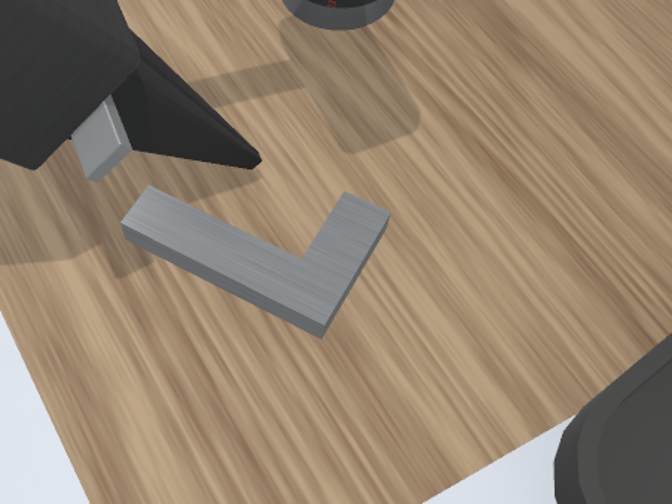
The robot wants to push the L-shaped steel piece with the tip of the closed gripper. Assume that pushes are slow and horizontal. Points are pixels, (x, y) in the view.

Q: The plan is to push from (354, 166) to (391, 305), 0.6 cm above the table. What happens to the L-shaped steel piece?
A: It slides, and turns clockwise by about 55° (seen from above).
